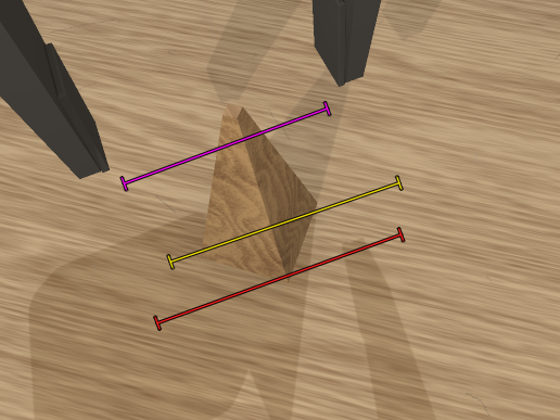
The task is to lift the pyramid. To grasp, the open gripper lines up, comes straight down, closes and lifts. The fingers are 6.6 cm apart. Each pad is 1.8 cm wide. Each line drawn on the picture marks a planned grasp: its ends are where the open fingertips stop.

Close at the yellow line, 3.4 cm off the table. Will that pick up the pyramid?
No.
